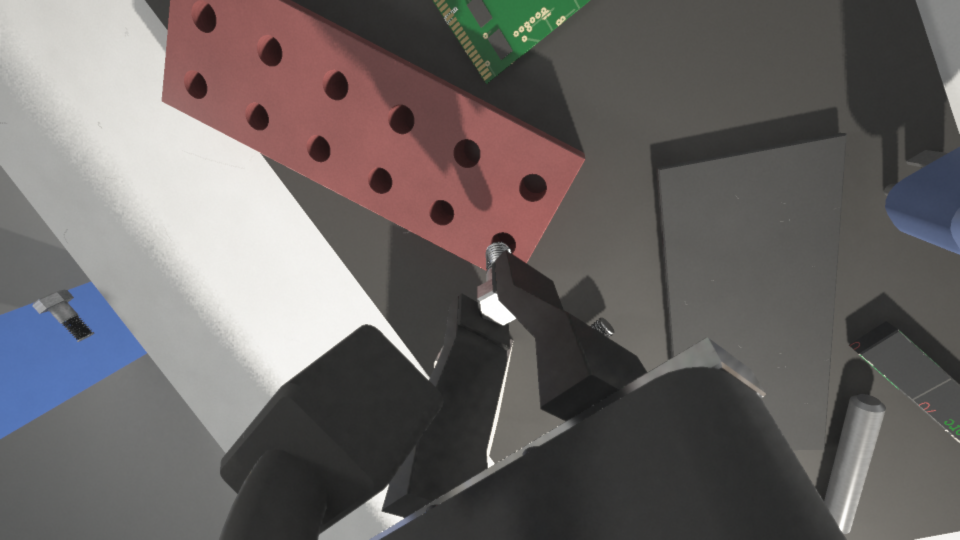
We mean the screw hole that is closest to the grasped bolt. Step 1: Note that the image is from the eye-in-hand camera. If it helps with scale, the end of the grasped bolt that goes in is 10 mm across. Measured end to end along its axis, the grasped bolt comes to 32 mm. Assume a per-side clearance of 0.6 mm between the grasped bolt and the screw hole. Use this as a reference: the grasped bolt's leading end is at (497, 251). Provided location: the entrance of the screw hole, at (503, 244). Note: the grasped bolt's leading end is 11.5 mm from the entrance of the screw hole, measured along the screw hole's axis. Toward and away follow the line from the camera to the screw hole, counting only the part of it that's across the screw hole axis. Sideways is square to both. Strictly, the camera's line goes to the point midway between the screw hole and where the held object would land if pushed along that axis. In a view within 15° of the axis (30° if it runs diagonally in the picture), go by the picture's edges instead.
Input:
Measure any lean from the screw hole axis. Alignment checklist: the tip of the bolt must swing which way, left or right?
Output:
right
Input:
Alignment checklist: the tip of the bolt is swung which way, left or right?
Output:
left
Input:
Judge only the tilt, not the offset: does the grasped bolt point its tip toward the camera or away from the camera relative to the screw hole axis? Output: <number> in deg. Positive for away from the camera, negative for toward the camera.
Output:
-11
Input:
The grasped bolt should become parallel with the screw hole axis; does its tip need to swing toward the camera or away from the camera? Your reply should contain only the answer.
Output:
Away
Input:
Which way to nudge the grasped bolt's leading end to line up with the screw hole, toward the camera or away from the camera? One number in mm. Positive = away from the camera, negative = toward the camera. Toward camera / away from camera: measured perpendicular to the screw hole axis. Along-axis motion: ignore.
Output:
0.6
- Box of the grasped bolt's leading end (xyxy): [485, 241, 509, 261]
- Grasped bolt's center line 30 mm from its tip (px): (501, 303)
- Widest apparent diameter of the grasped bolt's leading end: 24 px
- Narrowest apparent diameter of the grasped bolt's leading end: 19 px
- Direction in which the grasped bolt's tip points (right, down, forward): [-0.01, -0.64, 0.77]
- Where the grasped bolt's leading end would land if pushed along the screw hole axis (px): (502, 243)
